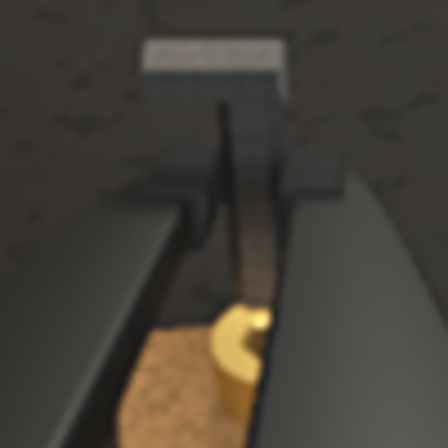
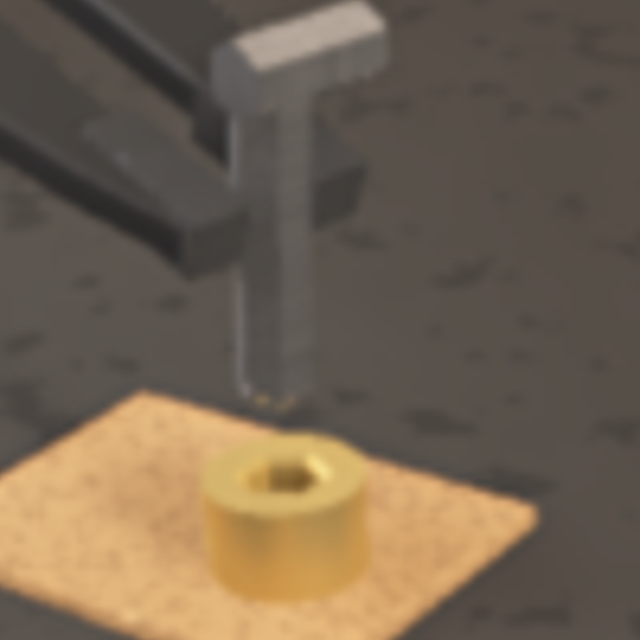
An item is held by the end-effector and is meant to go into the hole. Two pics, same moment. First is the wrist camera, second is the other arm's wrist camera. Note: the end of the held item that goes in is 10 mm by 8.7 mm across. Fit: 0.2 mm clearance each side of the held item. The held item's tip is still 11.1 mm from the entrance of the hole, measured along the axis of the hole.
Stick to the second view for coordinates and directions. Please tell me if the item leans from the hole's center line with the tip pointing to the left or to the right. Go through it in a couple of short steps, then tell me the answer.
Tip at (275, 389)
30 mm back along its center line: (270, 167)
If it were straight, that would be at (259, 164)
The difference has a component of 11.1 px to the right
At about 8.41 px/mm, that's 11.1 / 8.41 = 1.3 mm
Its top leans asin(1.3 / 30) = 2° that way, so its tip points to the left
Answer: left
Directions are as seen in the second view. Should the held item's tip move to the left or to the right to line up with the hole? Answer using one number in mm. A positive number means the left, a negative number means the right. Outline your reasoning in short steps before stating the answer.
Tip at (275, 389), hole at (282, 473)
Gap along the axis ≈ 11.1 mm
Pushed straight in, it lands at (281, 467)
Its miss has a component of 1.4 px to the left
Scale that way ≈ 7.84 px/mm
Offset = 1.4 / 7.84 = 0.2 mm
Answer: -0.2
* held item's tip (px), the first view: (263, 297)
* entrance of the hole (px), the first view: (273, 339)
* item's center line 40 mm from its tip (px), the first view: (249, 83)
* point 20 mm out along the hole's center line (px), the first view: (267, 251)
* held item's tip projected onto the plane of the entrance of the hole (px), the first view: (267, 345)
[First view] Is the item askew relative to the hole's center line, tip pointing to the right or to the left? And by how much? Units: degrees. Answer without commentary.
0°
